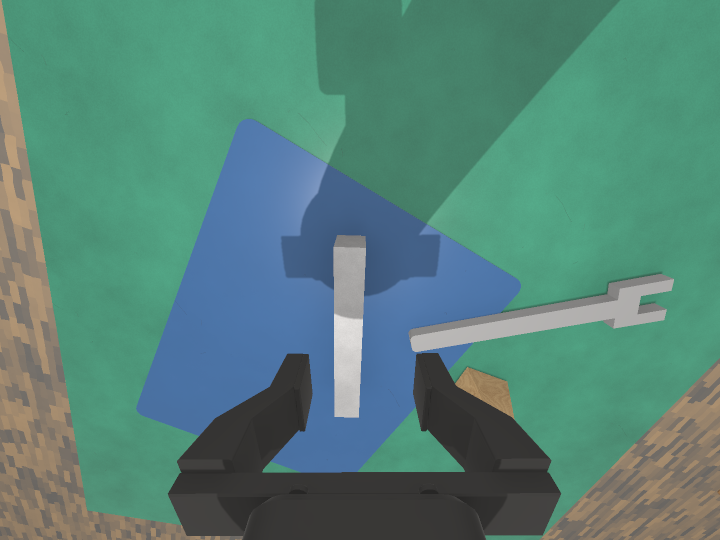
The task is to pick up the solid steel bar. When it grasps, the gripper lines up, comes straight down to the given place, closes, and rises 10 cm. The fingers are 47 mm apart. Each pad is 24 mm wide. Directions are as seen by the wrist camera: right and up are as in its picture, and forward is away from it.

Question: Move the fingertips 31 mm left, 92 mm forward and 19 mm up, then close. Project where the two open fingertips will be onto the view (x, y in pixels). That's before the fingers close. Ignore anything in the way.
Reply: [293, 305] and [352, 305]

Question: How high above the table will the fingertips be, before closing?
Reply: 11 mm

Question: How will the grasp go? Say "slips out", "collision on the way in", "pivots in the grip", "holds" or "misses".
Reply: collision on the way in

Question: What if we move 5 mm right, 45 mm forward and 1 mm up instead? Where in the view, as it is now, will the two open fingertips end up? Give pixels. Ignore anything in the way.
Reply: [331, 345] and [407, 345]

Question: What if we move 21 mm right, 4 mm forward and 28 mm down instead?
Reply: [358, 431] and [458, 430]

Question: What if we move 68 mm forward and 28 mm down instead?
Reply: [328, 377] and [395, 377]

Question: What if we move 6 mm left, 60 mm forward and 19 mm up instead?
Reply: [318, 312] and [387, 312]

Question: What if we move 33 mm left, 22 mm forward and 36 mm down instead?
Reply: [257, 425] and [345, 424]

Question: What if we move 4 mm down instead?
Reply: [311, 383] and [414, 382]

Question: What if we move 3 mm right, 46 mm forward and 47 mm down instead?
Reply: [328, 420] and [403, 420]

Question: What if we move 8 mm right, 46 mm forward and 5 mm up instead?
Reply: [336, 338] and [412, 337]
